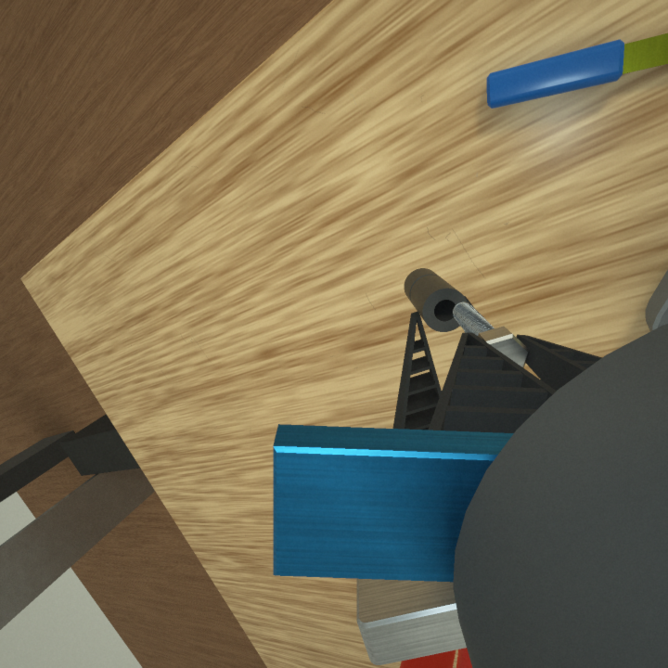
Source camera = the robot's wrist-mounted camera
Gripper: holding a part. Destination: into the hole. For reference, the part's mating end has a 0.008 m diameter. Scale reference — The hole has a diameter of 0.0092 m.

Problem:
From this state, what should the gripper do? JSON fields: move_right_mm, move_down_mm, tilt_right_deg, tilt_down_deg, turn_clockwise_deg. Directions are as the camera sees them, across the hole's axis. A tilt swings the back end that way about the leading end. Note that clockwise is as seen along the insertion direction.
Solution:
{"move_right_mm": -4.0, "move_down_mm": 2.3, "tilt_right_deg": 3, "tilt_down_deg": 0, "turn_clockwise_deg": 0}
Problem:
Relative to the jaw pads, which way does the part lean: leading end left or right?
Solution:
Right
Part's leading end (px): [462, 311]
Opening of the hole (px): [445, 310]
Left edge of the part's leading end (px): [452, 311]
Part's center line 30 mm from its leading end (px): [485, 337]
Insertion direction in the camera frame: [0.00, -0.30, 0.95]
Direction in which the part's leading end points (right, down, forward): [0.05, -0.31, 0.95]
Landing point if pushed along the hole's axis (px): [455, 305]
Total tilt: 3°
